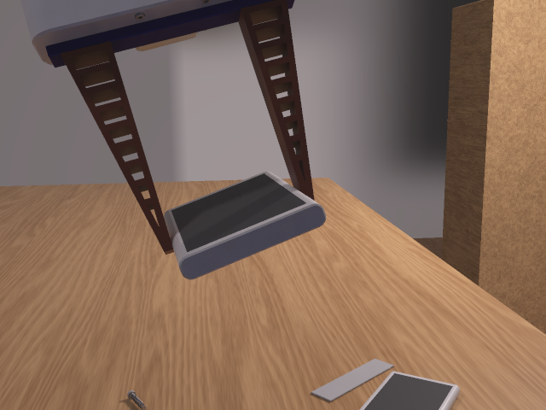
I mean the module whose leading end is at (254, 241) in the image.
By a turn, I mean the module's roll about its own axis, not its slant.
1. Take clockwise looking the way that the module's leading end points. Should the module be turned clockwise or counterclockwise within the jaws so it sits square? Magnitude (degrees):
counterclockwise, 5 degrees
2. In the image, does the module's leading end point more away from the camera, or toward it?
toward
